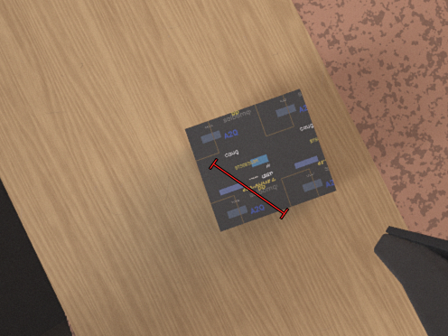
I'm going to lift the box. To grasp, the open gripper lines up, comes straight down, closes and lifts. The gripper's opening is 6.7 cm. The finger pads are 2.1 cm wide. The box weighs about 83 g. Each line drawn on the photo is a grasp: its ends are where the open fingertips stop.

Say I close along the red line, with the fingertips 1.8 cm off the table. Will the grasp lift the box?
No
